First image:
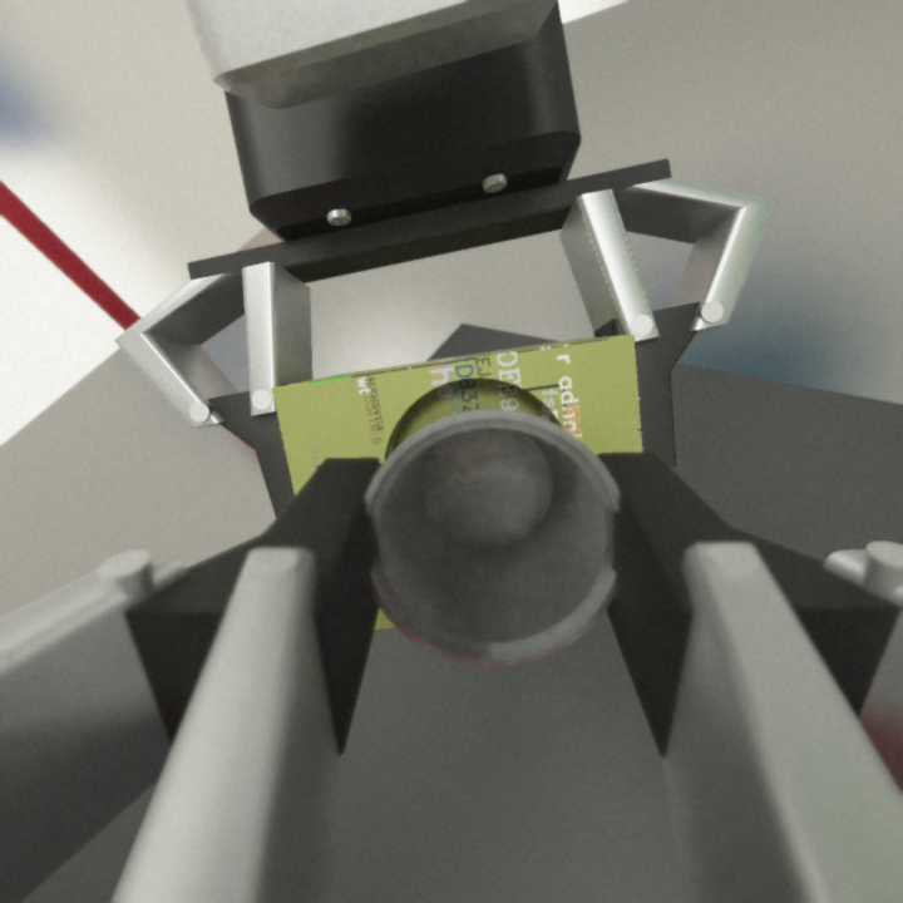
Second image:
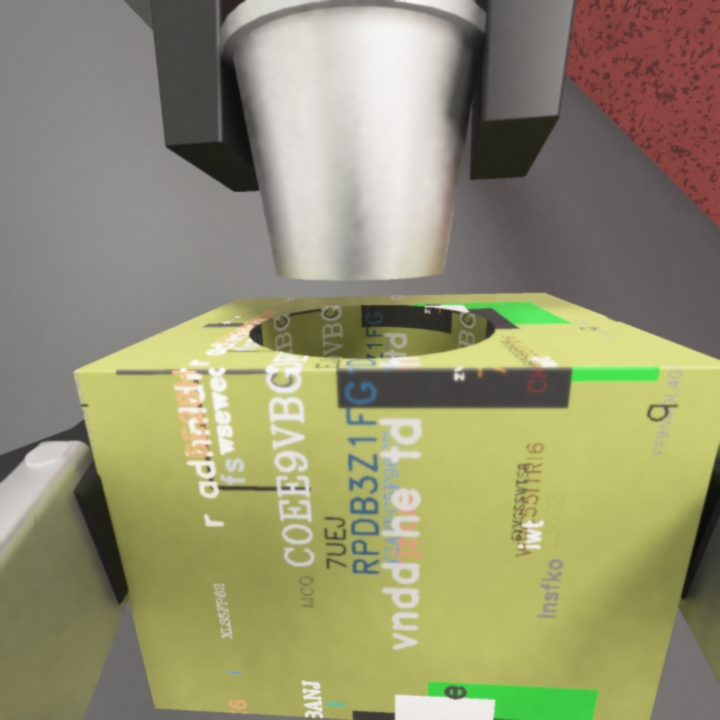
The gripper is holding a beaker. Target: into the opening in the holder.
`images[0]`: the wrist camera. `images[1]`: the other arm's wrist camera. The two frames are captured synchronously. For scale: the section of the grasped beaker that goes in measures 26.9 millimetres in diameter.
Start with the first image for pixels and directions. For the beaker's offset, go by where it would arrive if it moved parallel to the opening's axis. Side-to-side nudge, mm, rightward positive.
-1.7 mm

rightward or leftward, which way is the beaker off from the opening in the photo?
rightward
